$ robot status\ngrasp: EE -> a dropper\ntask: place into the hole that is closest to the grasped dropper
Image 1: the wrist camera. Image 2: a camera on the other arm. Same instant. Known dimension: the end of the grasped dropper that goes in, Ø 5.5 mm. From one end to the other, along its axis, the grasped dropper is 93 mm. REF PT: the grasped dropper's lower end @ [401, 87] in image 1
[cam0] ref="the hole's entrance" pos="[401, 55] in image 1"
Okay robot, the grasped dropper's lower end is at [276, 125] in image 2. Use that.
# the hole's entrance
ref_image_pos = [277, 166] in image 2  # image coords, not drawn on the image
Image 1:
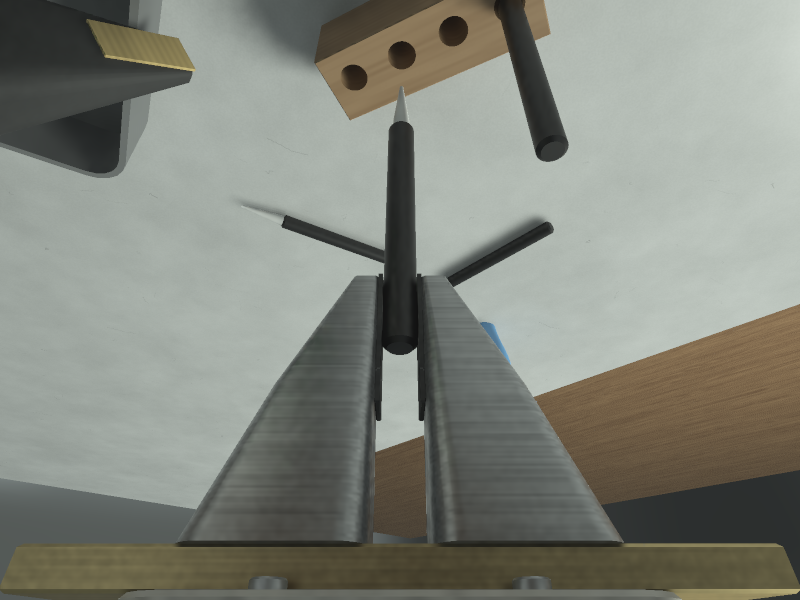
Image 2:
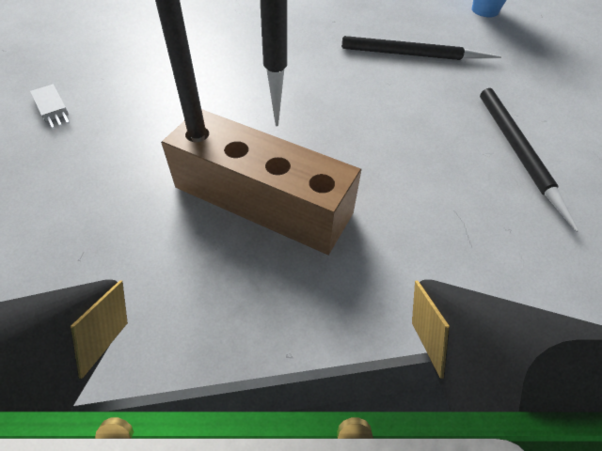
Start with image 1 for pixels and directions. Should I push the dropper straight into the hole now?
Yes. It's lined up and straight, so slide it straight in.
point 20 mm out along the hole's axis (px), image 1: [401, 88]
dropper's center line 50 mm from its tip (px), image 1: [400, 197]
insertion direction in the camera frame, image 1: [0.00, -0.81, 0.58]
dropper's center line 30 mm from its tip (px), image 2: [274, 41]
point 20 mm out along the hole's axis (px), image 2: [276, 123]
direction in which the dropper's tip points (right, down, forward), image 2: [-0.03, 0.60, 0.80]
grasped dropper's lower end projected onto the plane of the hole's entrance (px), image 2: [278, 166]
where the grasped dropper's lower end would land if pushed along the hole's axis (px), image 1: [401, 55]
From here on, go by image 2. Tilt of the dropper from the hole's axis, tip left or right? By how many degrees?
left, 0.2 degrees
